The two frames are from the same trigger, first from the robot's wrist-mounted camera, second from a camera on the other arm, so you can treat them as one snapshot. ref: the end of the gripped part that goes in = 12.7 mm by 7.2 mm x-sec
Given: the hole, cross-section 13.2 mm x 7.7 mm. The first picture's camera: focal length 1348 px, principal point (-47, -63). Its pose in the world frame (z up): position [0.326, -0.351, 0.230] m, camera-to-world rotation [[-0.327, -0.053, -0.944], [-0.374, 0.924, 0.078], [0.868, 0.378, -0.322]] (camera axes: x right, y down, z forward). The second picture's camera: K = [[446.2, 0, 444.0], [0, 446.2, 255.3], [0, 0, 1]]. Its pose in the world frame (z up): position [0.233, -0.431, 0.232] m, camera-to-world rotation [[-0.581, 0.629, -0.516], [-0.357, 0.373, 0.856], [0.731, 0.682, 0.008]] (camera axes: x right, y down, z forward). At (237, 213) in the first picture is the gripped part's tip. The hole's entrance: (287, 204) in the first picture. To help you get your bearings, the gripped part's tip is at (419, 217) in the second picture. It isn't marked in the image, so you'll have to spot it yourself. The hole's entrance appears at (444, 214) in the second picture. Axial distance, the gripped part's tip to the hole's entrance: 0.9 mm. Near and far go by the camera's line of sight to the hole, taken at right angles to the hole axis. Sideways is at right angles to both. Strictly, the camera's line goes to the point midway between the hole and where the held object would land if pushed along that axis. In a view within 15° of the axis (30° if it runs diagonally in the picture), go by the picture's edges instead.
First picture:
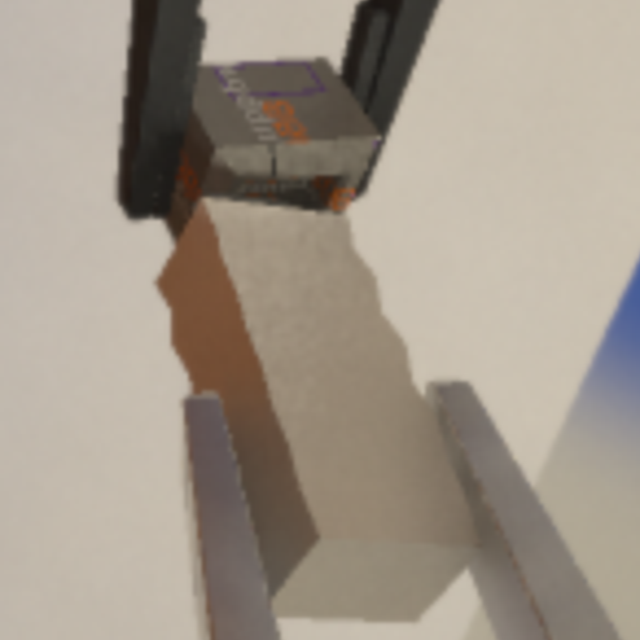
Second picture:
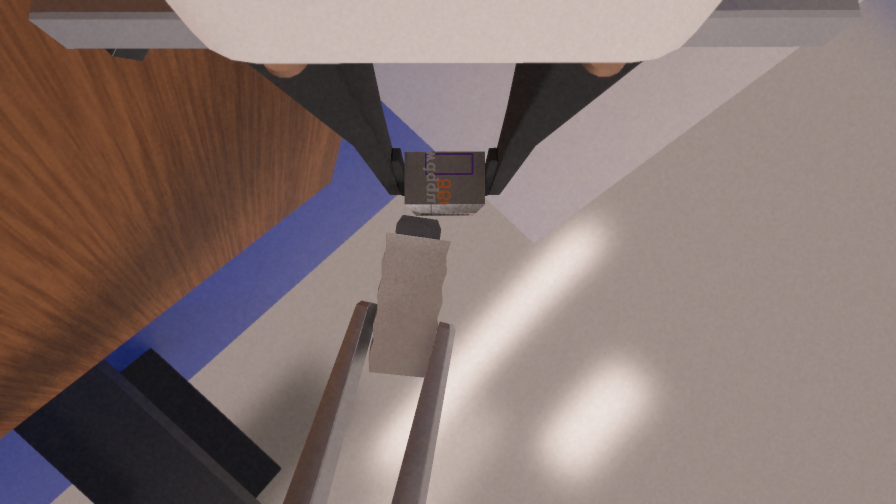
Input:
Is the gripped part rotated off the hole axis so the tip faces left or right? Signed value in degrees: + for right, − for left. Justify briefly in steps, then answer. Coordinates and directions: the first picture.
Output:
Tip at (237, 213)
30 mm back along its center line: (318, 438)
If it were straight, that would be at (357, 434)
The difference has a component of 35.9 px left
At about 9.93 px/mm, that's 35.9 / 9.93 = 3.6 mm
Its back end leans asin(3.6 / 30) = 7° that way, so its tip points right
Answer: 7
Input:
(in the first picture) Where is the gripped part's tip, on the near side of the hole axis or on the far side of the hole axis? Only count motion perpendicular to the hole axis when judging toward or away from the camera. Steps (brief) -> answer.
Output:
The first picture: tip at (237, 213), hole at (287, 204)
The second picture: tip at (419, 217), hole at (444, 214)
Let g be the gap along the axis, d the offset away from the first picture's camera, and s the offset to the right in the first picture
s ≈ -5.7 mm
In the first picture it looks -1.8 mm out along the axis: 0.83 g + 0.56 d + 0.01 s = -1.8
In the second picture it looks 0.9 mm out along the axis: 1.0 g + 0.05 d - 0.04 s = 0.9
Solving: g = 0.9 mm, d = -4.4 mm
Answer: near side
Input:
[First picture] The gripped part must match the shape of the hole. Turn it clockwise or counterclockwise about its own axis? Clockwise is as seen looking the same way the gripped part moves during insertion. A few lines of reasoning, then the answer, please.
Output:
Across its tip, its midline runs from (198, 208) to (275, 217)
Matched to the hole, that would run from (196, 212) to (277, 214)
So it's rolled about 7° clockwise
Answer: counterclockwise
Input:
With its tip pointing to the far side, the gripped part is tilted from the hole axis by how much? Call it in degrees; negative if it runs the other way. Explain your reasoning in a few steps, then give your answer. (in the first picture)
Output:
If it were straight, the gripped part would be seen about 55° from end-on
It's seen about 51° from end-on
Its back end leans 55 - 51 = 4° to the near side, so its tip points to the far side
Answer: 4
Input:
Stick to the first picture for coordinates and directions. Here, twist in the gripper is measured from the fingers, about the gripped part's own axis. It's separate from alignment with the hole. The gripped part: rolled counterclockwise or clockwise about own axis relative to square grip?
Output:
clockwise
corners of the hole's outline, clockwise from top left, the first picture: (247, 186), (345, 177), (325, 221), (229, 230)
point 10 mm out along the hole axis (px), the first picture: (325, 269)
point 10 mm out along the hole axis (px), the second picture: (444, 248)
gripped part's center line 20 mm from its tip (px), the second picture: (410, 285)
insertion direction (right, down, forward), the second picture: [0.00, -1.00, -0.03]
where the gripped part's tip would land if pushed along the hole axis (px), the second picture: (419, 214)
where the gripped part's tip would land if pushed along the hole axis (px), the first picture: (234, 207)
